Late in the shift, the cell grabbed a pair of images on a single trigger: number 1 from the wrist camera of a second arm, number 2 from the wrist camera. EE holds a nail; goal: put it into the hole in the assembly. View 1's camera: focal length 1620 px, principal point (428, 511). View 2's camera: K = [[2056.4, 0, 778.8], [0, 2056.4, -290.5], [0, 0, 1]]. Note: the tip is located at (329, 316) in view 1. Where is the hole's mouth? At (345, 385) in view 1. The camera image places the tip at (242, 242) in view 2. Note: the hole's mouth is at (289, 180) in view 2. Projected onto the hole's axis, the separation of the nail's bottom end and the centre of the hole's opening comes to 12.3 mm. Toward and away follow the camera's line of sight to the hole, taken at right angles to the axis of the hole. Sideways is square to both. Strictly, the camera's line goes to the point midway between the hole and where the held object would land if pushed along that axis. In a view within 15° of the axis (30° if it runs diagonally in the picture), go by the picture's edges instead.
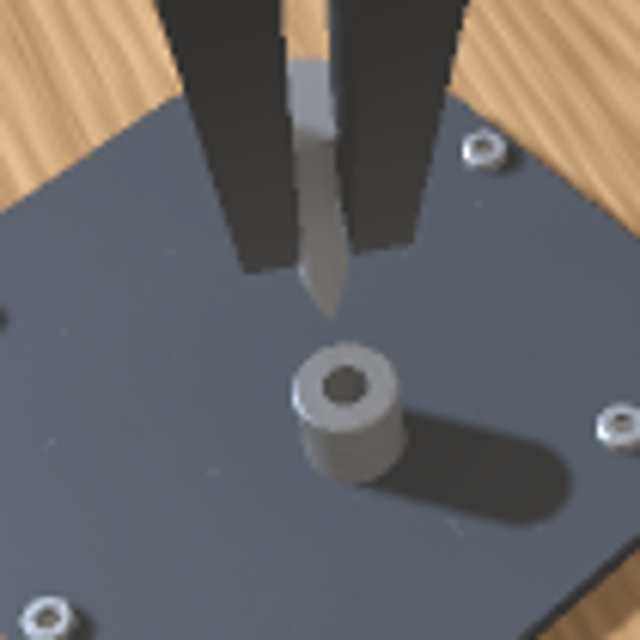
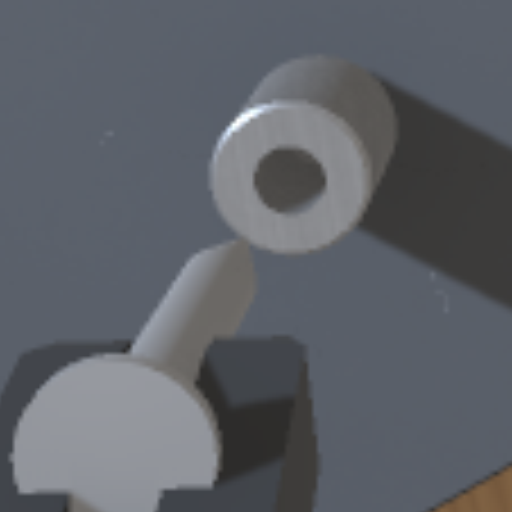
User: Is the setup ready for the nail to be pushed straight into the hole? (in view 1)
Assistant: Yes. It's lined up and straight, so slide it straight in.

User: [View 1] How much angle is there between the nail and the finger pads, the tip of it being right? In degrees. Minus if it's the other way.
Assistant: 0

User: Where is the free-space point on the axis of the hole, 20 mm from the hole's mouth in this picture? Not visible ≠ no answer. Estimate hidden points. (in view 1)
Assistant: (326, 272)

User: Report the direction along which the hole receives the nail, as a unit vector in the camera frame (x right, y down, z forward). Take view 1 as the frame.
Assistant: [0.05, 0.48, 0.87]

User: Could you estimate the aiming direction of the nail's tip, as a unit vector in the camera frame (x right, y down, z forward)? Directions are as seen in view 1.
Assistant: [0.03, 0.51, 0.86]

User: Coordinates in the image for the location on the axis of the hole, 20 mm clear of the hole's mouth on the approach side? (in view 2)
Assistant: (220, 297)

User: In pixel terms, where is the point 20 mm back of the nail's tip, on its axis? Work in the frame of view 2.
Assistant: (165, 373)

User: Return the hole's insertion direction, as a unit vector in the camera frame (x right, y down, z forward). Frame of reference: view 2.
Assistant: [-0.02, -0.13, 0.99]

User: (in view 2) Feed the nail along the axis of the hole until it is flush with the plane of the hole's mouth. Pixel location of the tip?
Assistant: (283, 175)

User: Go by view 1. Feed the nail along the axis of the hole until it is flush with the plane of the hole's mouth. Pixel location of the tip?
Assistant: (341, 383)

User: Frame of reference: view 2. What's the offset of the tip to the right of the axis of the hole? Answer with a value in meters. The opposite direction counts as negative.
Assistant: -0.0005

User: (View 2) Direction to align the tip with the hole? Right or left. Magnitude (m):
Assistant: 0.0005 m right
